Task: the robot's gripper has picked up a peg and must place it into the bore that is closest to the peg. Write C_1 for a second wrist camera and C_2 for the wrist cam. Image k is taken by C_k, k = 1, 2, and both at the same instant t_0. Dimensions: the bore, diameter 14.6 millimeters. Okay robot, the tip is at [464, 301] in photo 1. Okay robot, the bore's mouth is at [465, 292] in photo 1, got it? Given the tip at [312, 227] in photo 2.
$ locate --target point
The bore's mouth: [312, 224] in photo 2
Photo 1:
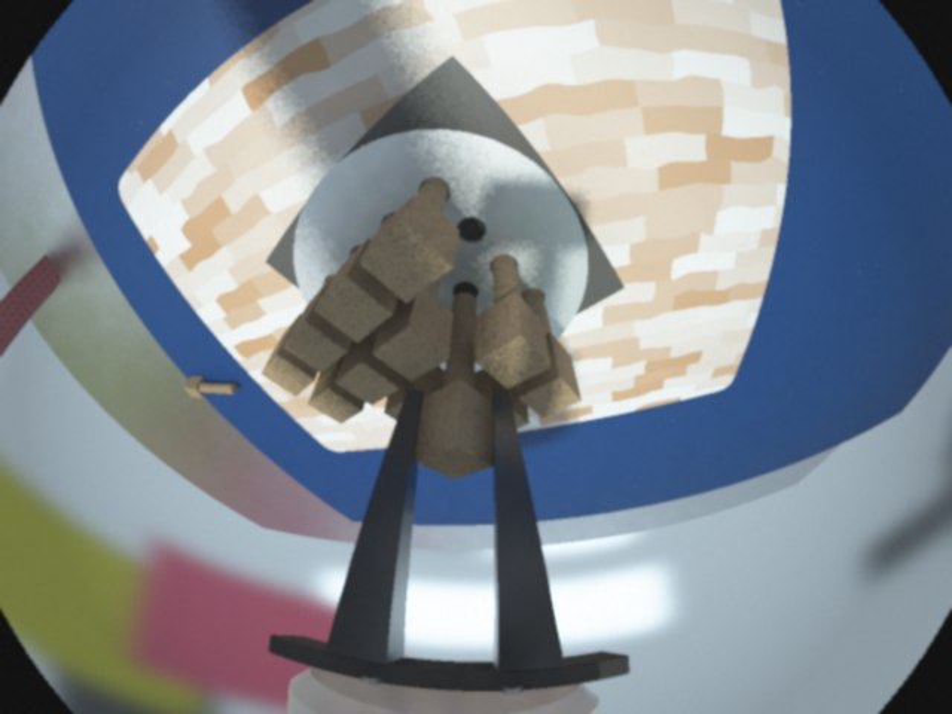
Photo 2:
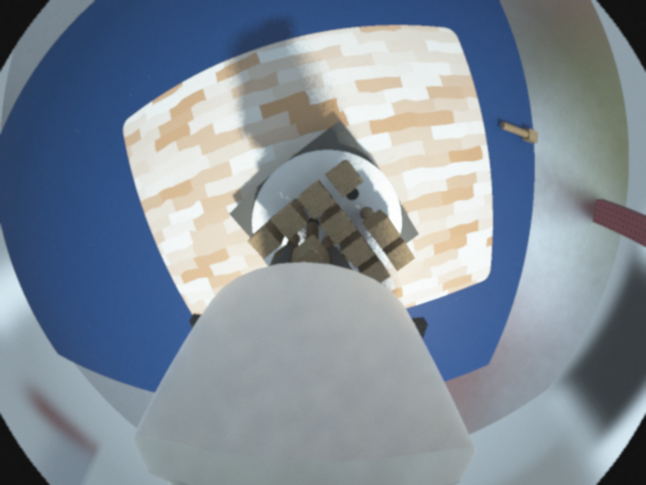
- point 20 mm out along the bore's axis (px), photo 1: [463, 315]
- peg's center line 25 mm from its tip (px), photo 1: [462, 333]
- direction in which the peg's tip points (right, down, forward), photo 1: [0.02, -0.71, 0.70]
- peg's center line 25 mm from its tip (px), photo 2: [312, 235]
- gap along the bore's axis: 9.5 mm
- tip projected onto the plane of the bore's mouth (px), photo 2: [312, 224]
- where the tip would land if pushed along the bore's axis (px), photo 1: [465, 291]
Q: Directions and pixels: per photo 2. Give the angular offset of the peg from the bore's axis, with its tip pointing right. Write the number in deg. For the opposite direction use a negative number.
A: 0
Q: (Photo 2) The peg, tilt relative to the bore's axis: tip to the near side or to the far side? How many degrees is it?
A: 0°
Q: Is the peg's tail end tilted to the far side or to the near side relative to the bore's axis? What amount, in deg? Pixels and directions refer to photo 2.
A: 0°
